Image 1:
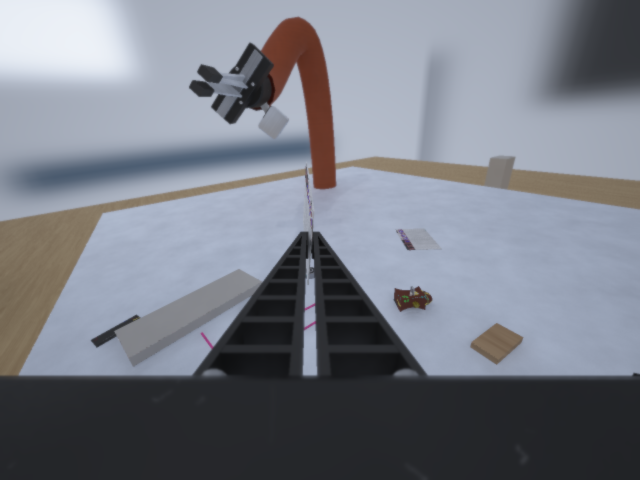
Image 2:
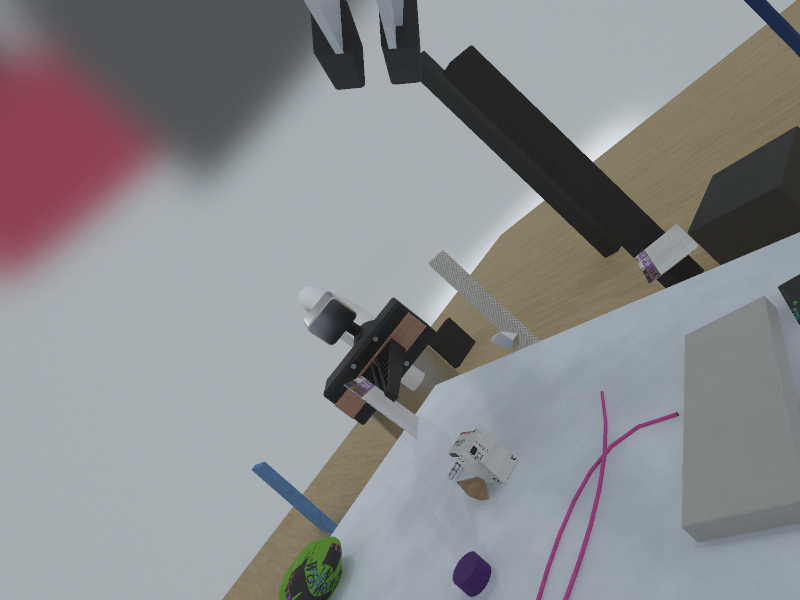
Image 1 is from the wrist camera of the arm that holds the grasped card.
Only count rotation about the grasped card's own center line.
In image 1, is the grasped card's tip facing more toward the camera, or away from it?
away
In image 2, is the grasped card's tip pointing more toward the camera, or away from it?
toward
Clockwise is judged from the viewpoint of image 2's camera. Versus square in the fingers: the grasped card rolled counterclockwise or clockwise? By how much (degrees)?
counterclockwise, 3°
